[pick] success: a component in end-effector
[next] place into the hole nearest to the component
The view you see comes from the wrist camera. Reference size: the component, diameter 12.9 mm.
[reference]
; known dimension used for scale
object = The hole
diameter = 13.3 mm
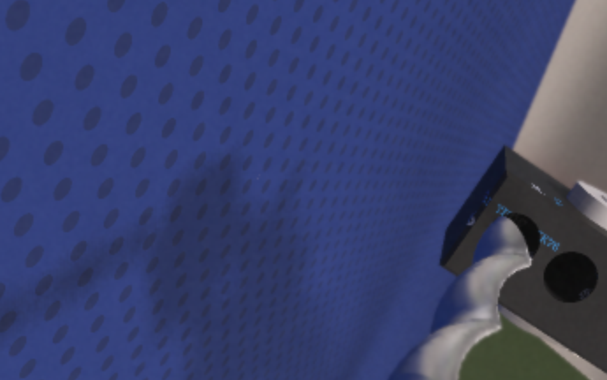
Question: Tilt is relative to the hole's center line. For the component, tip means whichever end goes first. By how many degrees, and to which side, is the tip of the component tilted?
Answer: 13° to the right
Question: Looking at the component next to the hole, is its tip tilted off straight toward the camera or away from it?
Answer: Its tip is tilted off toward the camera.
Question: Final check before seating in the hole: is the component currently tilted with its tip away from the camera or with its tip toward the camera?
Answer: It is tilted with its tip 4° toward the camera.
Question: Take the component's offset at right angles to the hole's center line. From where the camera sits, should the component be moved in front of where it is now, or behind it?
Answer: behind
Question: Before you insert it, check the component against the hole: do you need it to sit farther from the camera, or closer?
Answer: Farther
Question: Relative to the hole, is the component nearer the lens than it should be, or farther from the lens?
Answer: Nearer
